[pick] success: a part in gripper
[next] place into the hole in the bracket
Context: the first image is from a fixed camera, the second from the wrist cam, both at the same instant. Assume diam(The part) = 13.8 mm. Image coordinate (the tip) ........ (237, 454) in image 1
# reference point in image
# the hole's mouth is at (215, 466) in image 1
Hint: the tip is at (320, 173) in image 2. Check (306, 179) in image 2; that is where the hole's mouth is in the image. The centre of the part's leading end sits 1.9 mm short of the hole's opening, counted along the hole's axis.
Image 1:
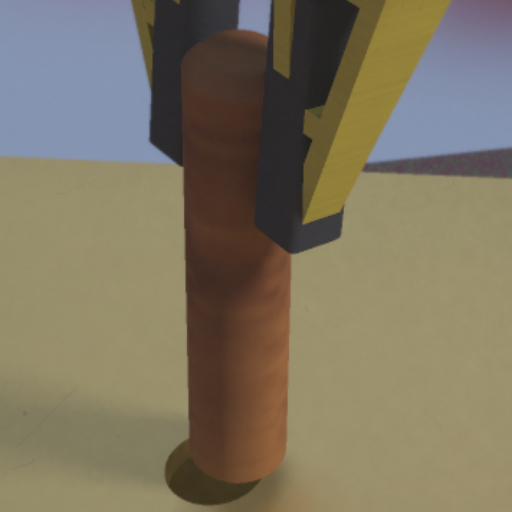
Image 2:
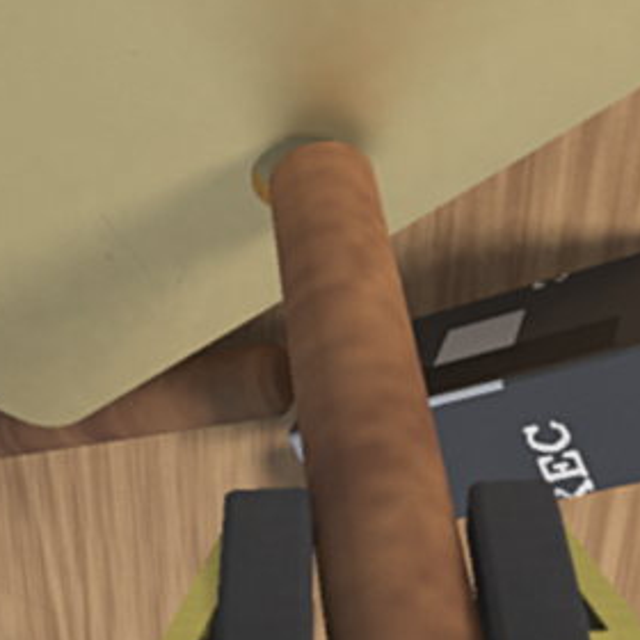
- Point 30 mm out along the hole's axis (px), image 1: (187, 308)
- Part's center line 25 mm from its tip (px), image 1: (238, 329)
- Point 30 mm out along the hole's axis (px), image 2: (303, 363)
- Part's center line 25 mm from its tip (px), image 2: (345, 315)
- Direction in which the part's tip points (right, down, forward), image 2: [-0.14, -0.68, 0.72]
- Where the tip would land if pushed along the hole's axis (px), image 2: (320, 163)
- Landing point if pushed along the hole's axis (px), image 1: (239, 464)
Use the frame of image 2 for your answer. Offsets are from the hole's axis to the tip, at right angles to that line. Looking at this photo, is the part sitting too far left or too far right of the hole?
It's sitting too far right.
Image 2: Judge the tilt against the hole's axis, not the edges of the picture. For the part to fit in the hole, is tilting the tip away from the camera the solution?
No
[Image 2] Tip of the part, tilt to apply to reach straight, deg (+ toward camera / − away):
4°
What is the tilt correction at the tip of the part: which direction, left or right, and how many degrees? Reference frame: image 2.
Right, 7°
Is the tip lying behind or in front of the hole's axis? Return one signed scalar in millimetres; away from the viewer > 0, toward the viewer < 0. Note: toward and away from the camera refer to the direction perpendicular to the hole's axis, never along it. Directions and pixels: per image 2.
-3.0
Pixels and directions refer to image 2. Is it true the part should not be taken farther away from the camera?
No
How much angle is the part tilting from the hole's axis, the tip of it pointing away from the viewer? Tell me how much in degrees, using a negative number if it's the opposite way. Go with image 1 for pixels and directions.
4
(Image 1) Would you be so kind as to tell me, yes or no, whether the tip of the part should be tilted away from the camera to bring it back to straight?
No
